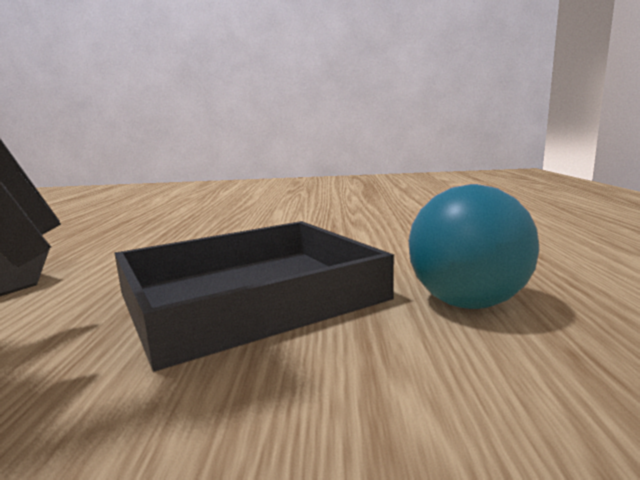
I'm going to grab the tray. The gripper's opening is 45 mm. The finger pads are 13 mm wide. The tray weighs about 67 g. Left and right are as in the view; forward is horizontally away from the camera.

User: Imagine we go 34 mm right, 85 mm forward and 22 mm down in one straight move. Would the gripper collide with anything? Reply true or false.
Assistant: false
